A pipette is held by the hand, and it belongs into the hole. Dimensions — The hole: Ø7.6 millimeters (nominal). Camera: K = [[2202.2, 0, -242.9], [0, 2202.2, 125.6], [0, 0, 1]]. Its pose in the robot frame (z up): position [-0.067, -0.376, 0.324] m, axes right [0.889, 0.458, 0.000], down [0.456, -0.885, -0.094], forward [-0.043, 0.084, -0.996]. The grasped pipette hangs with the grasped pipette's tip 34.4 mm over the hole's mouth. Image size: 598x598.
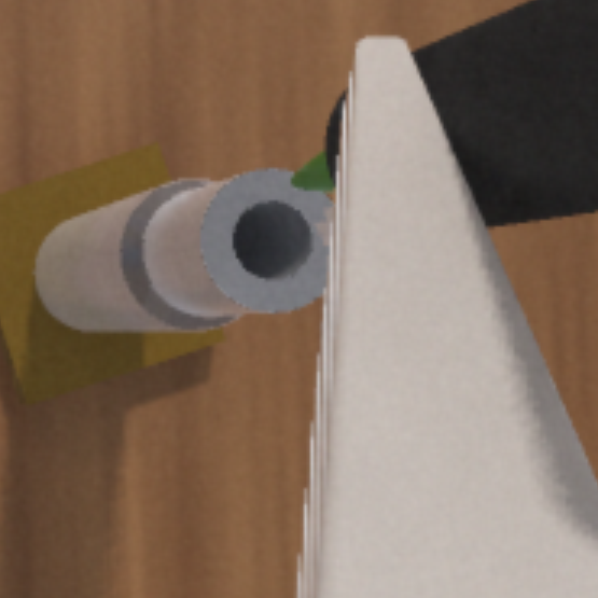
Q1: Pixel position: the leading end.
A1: [299, 180]
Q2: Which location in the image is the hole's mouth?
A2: [272, 240]
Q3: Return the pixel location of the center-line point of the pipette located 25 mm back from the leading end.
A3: [388, 155]
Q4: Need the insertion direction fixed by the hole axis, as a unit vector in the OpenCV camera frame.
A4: [0.00, 0.09, 1.00]
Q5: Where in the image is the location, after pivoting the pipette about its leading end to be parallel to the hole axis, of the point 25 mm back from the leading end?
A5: [388, 155]
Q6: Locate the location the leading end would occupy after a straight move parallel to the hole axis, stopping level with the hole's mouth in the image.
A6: [210, 205]
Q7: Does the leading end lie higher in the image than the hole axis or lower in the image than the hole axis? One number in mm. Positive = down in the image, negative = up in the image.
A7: -3.3
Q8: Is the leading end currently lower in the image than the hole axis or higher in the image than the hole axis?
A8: higher
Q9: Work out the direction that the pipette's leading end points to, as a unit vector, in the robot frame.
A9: [0.00, 0.00, -1.00]
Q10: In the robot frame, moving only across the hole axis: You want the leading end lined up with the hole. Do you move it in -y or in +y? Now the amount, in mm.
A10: 0.3 mm -y
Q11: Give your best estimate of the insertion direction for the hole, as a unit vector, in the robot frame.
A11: [0.00, 0.00, -1.00]
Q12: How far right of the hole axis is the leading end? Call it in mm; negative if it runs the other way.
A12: -5.8
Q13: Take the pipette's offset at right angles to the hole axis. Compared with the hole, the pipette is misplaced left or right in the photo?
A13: Left
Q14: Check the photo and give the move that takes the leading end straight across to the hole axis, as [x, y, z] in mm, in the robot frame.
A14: [6.7, -0.3, 0.0]
